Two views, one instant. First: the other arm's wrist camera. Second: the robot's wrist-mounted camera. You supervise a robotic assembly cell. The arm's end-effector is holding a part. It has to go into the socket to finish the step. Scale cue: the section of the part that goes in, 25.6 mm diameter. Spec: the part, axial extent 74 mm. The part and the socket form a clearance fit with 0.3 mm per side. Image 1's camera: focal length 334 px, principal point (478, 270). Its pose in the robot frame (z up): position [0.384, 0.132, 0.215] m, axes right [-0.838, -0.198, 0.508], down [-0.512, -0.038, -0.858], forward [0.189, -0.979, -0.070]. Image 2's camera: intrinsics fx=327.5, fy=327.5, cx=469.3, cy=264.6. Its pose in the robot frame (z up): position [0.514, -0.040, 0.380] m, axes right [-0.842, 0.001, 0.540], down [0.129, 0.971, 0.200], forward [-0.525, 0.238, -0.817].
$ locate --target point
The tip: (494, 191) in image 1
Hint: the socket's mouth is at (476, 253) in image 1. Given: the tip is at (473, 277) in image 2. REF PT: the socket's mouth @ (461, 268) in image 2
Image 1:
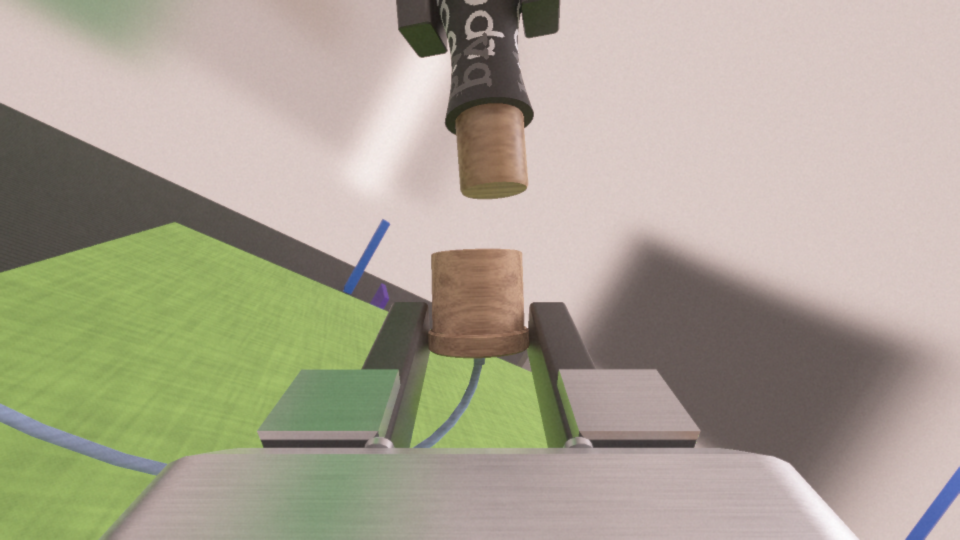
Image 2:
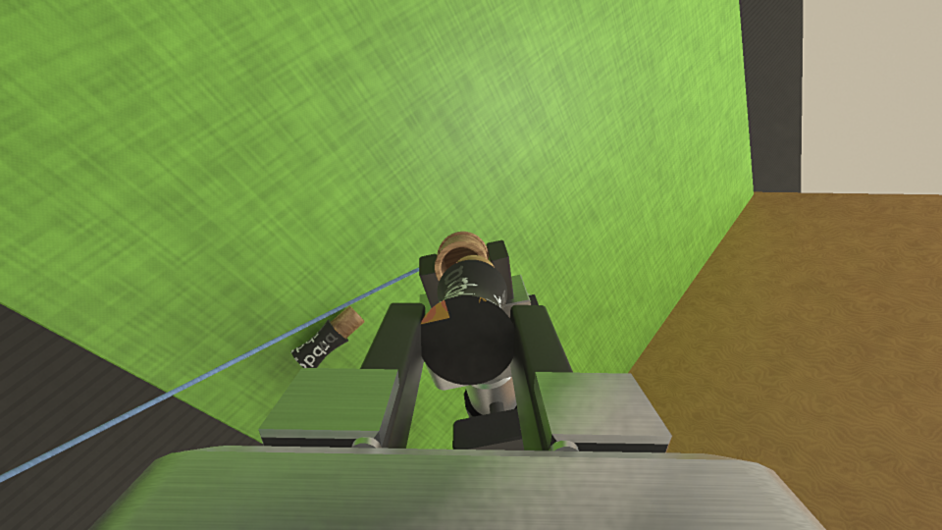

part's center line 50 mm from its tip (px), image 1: (484, 60)
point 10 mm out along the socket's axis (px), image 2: (461, 272)
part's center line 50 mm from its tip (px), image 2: (470, 313)
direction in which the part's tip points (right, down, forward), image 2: [0.04, -0.26, 0.96]
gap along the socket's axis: 23.0 mm
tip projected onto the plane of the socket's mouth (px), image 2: (473, 266)
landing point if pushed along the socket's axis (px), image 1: (496, 252)

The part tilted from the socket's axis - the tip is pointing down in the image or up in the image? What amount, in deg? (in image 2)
up, 1°

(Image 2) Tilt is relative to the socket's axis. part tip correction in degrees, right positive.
-2

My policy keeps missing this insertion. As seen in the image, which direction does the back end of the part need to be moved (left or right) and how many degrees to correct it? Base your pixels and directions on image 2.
Right, 2 degrees
